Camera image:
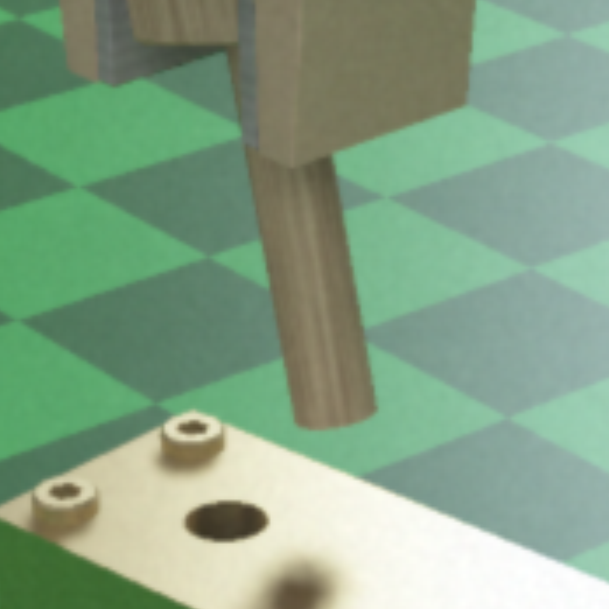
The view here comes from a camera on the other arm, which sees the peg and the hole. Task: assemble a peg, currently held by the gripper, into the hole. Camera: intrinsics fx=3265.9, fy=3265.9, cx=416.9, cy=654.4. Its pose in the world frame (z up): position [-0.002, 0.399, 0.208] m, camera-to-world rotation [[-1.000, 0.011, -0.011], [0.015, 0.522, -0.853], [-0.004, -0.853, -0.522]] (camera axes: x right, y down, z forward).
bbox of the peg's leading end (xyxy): [295, 401, 377, 429]
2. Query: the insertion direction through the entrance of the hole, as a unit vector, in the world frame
[0.00, 0.00, -1.00]
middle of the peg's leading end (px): (336, 415)
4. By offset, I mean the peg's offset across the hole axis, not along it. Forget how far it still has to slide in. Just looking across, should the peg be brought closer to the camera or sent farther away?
closer
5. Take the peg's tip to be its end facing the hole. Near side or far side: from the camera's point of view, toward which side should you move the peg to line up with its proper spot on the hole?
Near side
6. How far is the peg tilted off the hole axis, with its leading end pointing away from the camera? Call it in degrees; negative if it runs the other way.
-10
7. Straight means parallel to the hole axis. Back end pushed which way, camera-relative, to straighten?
Toward the camera.
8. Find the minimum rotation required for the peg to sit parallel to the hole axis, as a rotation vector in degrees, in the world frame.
[-10, -9, 0]
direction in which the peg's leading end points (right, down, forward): [0.16, 0.92, 0.37]
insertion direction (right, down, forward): [0.00, 0.85, 0.52]
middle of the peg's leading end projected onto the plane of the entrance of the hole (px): (337, 496)
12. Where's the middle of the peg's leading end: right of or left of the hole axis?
right
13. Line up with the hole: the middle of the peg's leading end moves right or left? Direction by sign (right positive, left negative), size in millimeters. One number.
-11.2
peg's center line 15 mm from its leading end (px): (310, 270)
